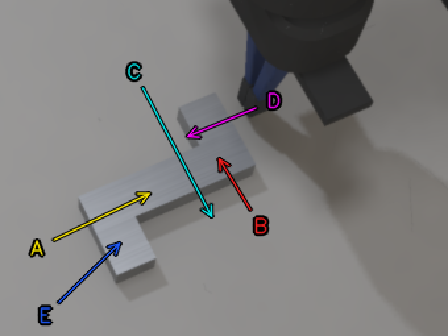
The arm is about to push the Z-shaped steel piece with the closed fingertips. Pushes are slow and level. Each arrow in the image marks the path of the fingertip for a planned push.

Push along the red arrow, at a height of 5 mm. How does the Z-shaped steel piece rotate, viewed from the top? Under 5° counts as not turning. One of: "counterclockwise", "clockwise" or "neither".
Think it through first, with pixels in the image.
The push goes from (250, 209) to (219, 159).
In the image, it goes mostly up.
The center of mass is at (166, 185).
The push's line passes right of the center of mass.
Pushing up, right of the center of mass, turns it counterclockwise.
Answer: counterclockwise
